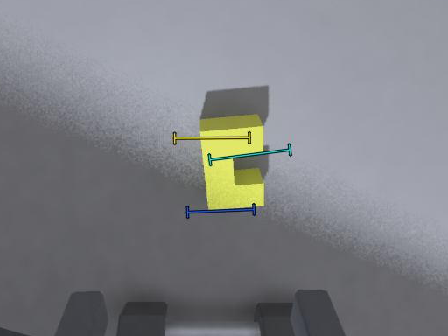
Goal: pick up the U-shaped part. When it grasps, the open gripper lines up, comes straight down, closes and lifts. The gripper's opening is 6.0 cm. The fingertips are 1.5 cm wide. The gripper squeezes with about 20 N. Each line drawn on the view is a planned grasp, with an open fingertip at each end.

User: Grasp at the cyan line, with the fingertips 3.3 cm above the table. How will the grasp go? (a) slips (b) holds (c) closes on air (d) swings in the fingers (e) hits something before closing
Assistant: c
